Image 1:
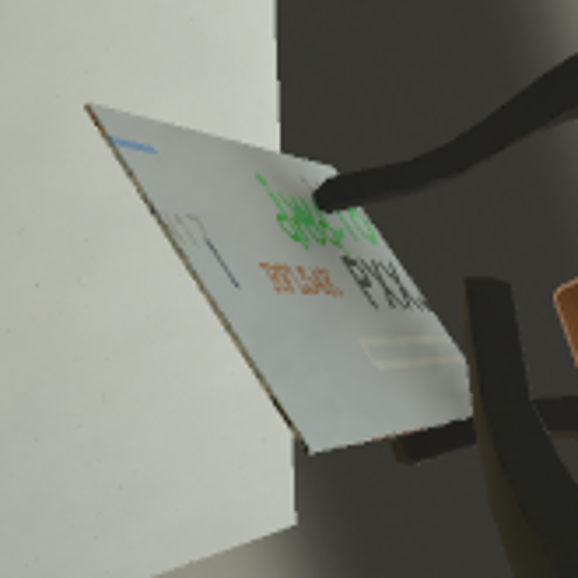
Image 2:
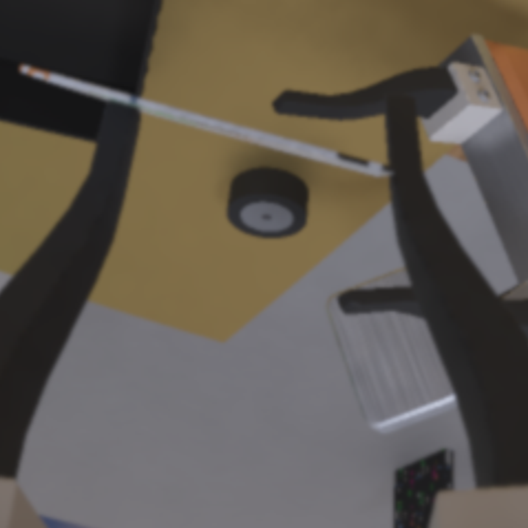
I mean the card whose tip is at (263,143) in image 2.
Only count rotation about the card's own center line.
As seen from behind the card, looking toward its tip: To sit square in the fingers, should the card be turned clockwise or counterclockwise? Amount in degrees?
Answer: 16° counterclockwise
